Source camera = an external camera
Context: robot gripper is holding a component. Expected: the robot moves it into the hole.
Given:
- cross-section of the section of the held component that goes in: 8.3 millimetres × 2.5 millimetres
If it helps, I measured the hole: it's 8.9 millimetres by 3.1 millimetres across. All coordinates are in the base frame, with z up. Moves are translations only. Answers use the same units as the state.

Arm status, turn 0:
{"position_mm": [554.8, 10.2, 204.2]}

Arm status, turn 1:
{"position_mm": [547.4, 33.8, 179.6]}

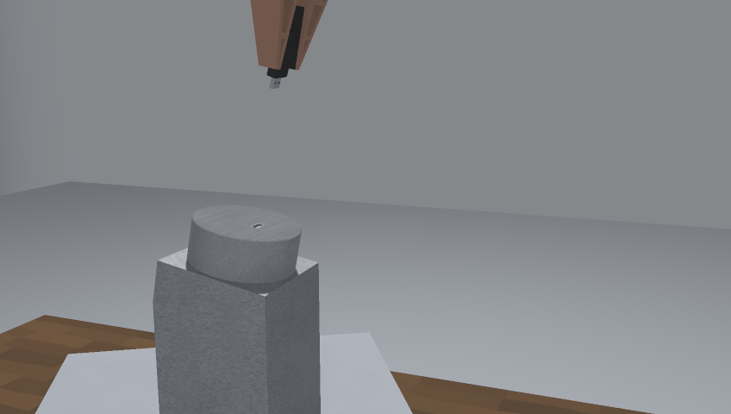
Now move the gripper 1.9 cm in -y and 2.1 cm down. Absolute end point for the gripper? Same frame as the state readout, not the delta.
[547.4, 14.8, 158.6]
